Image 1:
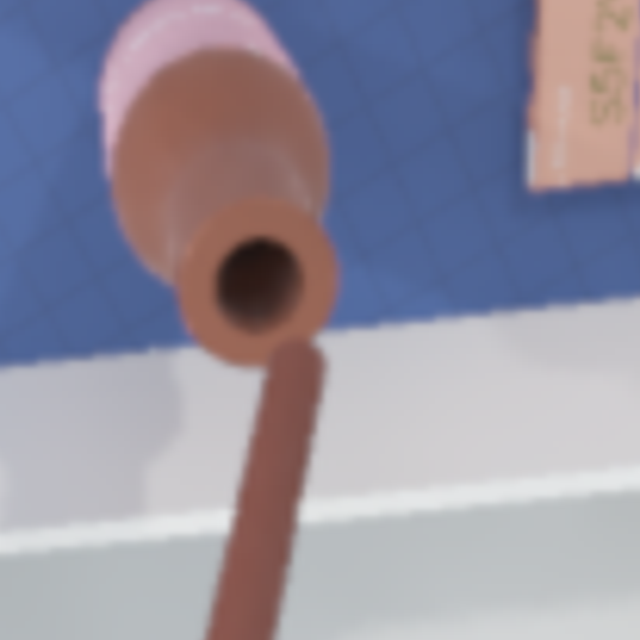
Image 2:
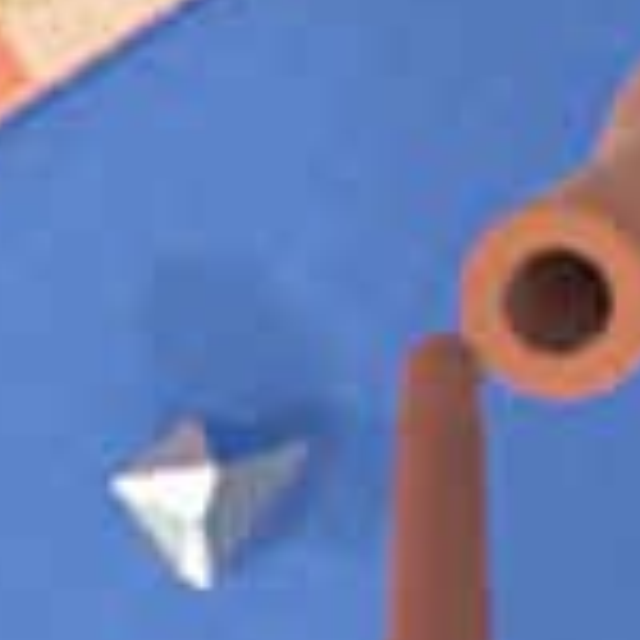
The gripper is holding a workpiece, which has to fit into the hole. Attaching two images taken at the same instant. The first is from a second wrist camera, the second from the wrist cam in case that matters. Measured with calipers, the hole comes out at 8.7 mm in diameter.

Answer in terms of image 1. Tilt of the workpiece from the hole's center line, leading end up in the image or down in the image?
Up

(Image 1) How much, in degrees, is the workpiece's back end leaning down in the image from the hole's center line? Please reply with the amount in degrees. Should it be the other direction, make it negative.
16

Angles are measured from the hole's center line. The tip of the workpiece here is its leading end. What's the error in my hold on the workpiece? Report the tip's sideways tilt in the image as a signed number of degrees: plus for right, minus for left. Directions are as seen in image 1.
11°

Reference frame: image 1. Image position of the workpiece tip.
(296, 367)

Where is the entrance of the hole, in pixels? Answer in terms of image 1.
(258, 286)

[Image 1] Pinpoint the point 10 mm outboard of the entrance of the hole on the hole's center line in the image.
(267, 312)

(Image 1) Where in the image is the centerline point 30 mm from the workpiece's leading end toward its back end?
(252, 582)

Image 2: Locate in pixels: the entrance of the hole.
(557, 302)

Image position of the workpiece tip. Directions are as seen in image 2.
(441, 370)

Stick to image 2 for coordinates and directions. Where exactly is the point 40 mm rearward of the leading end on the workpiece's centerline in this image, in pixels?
(439, 579)

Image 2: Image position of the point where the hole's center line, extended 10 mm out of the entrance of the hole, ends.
(514, 335)

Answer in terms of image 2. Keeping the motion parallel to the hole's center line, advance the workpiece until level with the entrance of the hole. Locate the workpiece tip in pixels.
(559, 282)

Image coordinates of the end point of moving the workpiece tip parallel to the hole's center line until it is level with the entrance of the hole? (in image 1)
(271, 296)

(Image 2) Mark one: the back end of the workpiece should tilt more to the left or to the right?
left

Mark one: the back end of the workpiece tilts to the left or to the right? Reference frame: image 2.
right
